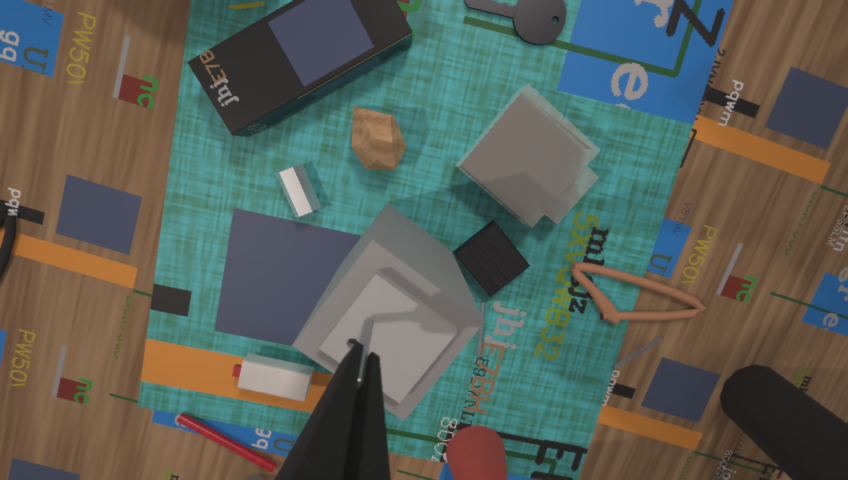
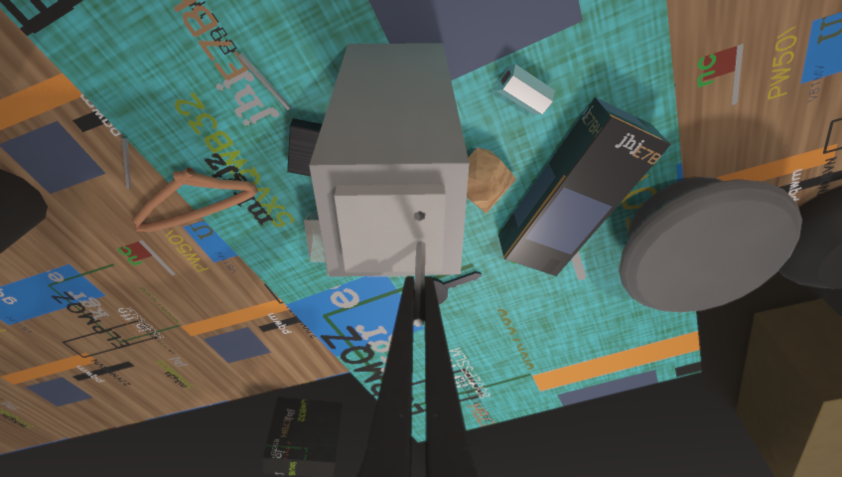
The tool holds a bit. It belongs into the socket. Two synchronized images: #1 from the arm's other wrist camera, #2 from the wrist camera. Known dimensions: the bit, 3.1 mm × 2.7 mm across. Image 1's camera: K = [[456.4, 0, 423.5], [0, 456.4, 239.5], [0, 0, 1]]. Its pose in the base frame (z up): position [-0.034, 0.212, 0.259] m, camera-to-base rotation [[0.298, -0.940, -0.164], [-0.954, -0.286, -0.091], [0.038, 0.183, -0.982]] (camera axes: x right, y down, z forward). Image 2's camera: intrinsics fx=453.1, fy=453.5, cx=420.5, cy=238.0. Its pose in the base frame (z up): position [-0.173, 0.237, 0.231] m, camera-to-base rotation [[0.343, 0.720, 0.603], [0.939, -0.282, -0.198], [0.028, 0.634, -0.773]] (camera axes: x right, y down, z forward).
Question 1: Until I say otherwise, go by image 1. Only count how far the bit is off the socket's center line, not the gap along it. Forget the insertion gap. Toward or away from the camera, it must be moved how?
Away from the camera
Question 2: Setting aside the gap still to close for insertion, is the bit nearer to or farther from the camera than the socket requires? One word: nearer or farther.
nearer
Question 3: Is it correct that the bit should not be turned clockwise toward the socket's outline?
Yes
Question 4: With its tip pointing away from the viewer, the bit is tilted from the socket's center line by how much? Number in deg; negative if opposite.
-5
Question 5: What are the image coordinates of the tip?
(369, 321)
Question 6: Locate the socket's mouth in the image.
(352, 343)
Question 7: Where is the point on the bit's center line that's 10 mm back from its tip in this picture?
(366, 336)
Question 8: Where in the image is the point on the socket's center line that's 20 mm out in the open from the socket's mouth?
(343, 372)
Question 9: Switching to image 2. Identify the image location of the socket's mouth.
(419, 216)
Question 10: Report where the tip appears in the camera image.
(420, 244)
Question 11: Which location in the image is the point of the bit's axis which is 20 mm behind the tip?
(419, 286)
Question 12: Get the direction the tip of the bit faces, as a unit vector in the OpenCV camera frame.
[0.02, -0.57, 0.82]
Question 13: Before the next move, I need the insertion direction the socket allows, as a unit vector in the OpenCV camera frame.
[-0.03, -0.63, 0.77]
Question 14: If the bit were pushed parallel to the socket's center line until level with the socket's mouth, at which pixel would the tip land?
(420, 241)
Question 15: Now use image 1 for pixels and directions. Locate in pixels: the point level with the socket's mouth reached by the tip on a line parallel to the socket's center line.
(369, 319)
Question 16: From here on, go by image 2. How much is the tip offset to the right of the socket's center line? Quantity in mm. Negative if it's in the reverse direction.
0
